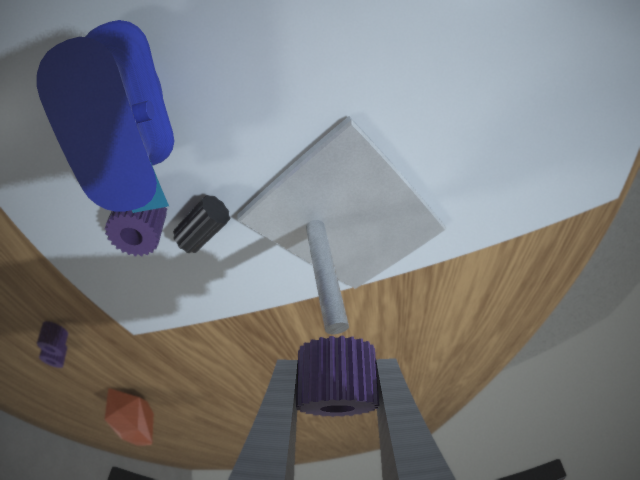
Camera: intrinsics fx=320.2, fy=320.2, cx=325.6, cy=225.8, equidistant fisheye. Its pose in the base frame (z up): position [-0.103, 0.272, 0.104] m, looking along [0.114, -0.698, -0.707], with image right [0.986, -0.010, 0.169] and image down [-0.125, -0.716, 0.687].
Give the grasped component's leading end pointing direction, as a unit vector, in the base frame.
[0.17, 0.01, -0.99]

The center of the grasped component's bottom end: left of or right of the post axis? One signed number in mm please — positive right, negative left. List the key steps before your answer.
Leading end at (336, 351), post at (337, 328)
Gap along the axis ≈ 11.0 mm
Pushed straight on, it lands at (330, 321)
Its miss has a component of 5.1 px left
Scale that way ≈ 3.05 px/mm
Offset = 5.1 / 3.05 = 1.7 mm
=> -1.7

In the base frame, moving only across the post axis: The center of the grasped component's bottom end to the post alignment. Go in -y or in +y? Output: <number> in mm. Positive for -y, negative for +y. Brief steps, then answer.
Move right ≈ 1.7 mm, along [0.99, 0.11, 0.00]
Move away from the camera ≈ 6.3 mm, along [0.11, -0.99, 0.00]
y: 1.7 × 0.11 + 6.3 × -0.99 = -6.0 mm
=> 6.0

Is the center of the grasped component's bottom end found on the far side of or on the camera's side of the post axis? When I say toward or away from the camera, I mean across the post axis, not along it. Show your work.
Leading end at (336, 351), post at (337, 328)
Gap along the axis ≈ 11.0 mm
Pushed straight on, it lands at (330, 321)
Its miss has a component of 8.7 px towards the camera
Scale that way ≈ 1.39 px/mm
Offset = 8.7 / 1.39 = 6.3 mm
=> camera's side

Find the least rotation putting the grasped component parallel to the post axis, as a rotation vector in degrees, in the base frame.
[0, 10, 0]

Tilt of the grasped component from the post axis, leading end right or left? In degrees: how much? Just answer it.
10° right

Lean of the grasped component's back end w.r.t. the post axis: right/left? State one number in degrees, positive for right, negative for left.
-10

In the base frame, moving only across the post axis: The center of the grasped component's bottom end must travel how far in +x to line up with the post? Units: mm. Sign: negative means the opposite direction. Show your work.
Move right ≈ 1.7 mm, along [0.99, 0.11, 0.00]
Move away from the camera ≈ 6.3 mm, along [0.11, -0.99, 0.00]
x: 1.7 × 0.99 + 6.3 × 0.11 = 2.4 mm
=> 2.4
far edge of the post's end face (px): (338, 333)
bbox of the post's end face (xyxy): [325, 322, 349, 334]
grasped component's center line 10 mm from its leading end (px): (337, 382)
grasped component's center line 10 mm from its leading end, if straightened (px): (343, 382)
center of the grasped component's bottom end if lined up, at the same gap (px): (343, 357)
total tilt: 10°
